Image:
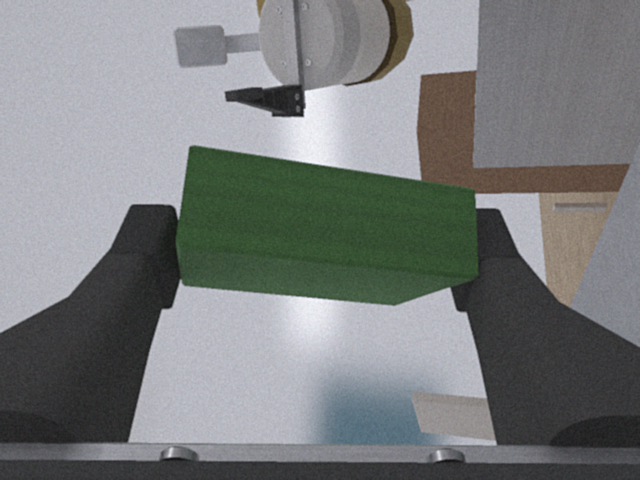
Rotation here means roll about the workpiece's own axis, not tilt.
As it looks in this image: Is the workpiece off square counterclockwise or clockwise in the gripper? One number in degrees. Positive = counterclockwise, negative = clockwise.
-13.2

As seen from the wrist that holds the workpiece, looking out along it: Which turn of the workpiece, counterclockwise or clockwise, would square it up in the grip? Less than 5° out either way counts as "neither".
Counterclockwise
